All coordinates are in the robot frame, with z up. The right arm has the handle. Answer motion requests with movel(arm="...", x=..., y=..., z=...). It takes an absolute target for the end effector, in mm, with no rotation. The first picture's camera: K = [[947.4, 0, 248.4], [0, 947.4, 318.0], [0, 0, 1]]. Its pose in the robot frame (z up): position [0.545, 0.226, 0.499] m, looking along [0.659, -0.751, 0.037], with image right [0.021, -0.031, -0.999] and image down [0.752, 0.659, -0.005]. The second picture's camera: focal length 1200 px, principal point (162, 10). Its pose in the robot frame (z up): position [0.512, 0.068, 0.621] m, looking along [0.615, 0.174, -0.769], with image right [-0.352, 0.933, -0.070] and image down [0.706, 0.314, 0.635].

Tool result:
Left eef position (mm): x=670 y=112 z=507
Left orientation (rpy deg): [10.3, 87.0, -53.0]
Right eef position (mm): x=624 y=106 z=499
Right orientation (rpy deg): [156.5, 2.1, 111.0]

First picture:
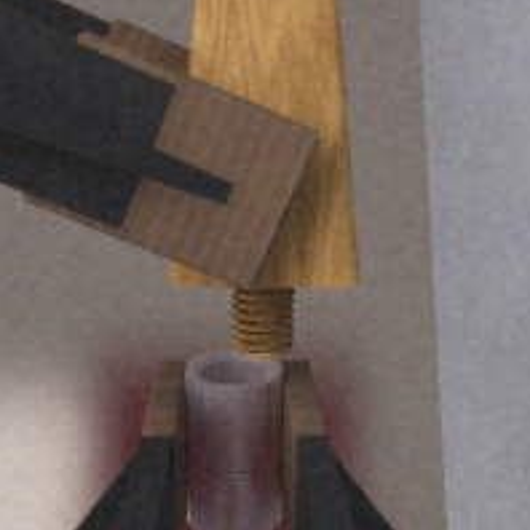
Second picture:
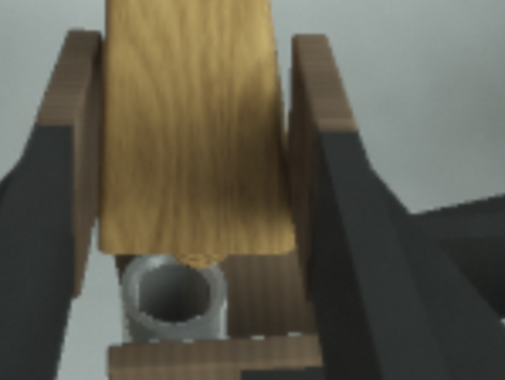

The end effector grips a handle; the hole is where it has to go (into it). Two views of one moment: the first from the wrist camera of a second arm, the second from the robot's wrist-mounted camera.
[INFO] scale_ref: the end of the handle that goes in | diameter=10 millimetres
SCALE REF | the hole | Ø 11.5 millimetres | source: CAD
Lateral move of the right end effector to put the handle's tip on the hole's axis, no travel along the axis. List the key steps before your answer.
Now at x=624 y=106 z=499
Move by x=1 y=-3 z=5
x: 624 + 1 = 625
y: 106 - 3 = 103
z: 499 + 5 = 504
Answer: movel(arm="right", x=625, y=103, z=504)
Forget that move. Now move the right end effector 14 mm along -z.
movel(arm="right", x=624, y=106, z=485)
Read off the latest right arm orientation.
[156.5, 2.1, 111.0]
